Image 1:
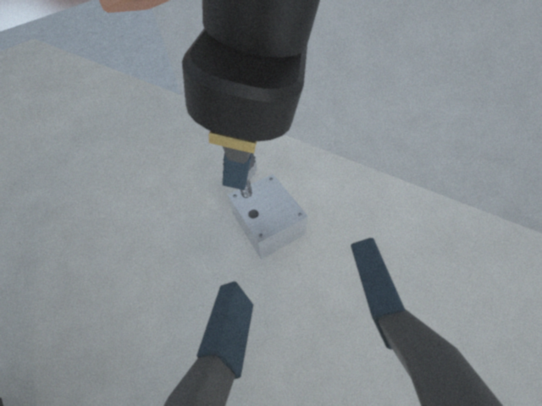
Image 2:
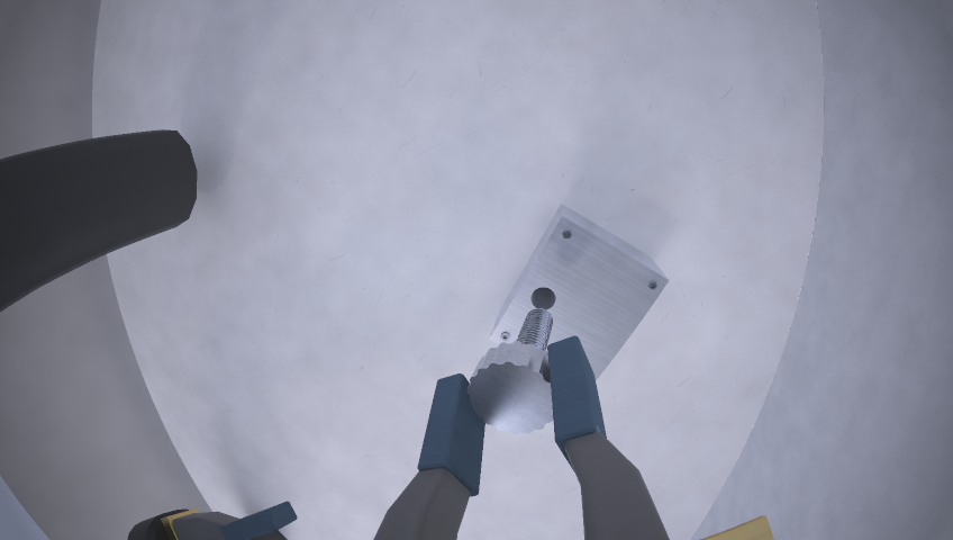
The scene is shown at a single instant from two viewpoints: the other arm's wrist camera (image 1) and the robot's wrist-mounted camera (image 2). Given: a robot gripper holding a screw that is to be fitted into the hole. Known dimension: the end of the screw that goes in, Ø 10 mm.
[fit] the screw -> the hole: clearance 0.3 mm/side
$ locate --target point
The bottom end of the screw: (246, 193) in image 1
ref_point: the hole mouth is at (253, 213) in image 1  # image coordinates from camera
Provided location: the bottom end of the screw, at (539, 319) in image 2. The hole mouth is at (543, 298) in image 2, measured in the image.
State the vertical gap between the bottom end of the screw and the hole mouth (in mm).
29.1 mm
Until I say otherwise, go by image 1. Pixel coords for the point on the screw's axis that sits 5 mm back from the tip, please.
(246, 190)
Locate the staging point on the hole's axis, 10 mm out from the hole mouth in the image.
(252, 207)
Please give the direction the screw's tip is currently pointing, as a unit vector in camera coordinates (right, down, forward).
[0.04, 0.50, 0.86]
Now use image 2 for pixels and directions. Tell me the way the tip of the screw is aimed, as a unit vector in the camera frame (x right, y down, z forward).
[0.30, -0.35, 0.89]
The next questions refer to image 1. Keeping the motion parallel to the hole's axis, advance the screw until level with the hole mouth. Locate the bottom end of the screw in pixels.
(250, 212)
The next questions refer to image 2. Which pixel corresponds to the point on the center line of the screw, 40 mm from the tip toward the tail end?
(515, 389)
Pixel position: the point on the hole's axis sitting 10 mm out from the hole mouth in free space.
(542, 308)
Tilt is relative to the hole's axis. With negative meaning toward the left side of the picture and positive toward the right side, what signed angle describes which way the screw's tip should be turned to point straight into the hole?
-6°
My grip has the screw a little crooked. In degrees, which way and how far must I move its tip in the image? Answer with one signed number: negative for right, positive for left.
6°
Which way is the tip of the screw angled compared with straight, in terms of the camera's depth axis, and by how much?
Toward the camera, 3°
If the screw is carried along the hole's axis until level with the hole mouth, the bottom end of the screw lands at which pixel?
(542, 290)
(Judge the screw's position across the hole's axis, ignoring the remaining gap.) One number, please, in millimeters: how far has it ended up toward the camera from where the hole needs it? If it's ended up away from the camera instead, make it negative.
+3.7 mm
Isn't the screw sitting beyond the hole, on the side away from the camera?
No
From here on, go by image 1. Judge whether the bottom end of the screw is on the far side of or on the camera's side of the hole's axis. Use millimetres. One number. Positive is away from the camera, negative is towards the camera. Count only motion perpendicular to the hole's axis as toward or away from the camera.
2.2
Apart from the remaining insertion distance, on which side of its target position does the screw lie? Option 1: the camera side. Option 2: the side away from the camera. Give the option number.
2
